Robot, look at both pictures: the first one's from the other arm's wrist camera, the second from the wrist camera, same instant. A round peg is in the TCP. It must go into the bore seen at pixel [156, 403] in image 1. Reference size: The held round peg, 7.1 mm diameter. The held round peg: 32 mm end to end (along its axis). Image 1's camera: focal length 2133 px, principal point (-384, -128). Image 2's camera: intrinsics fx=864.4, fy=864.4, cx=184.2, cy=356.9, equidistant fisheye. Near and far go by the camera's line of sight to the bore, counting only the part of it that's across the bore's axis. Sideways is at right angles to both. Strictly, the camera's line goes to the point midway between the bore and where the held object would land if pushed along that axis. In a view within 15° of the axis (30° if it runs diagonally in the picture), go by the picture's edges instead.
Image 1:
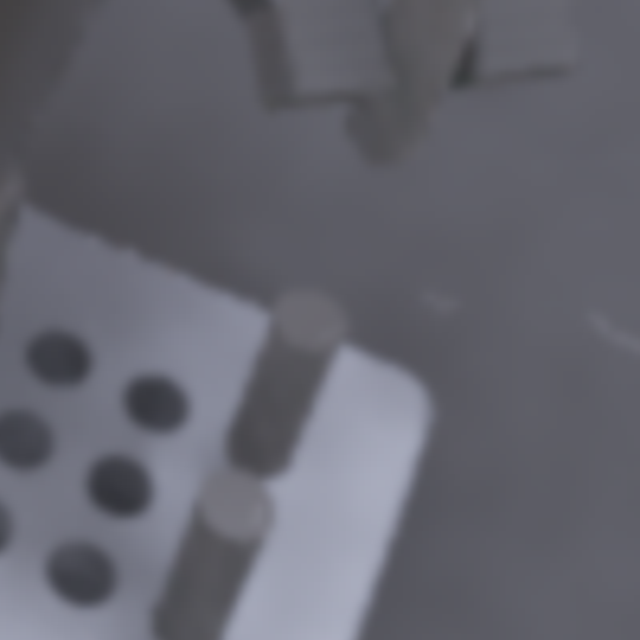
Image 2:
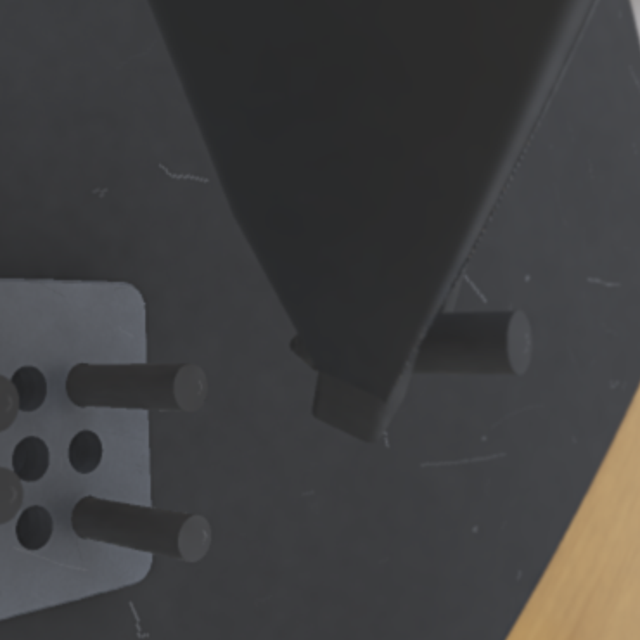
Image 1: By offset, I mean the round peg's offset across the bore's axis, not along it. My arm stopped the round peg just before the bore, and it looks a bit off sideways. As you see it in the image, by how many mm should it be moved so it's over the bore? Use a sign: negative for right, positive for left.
+11.4 mm
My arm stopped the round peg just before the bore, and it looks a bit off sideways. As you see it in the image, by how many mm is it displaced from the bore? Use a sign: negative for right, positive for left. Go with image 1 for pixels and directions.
-11.4 mm
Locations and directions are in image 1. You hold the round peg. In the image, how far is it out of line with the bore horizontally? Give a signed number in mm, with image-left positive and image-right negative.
-11.4 mm
